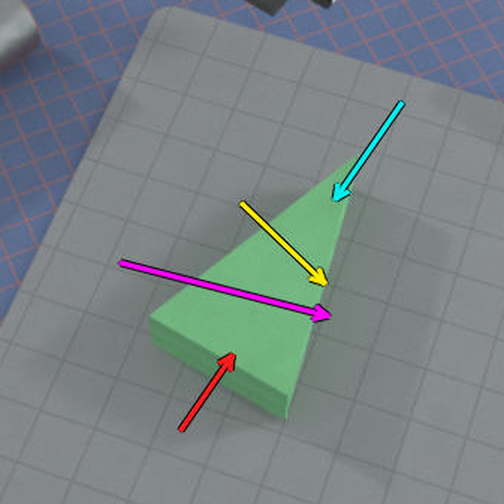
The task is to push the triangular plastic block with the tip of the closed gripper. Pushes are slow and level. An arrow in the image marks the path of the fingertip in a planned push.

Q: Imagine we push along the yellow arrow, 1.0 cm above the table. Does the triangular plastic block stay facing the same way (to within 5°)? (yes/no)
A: no
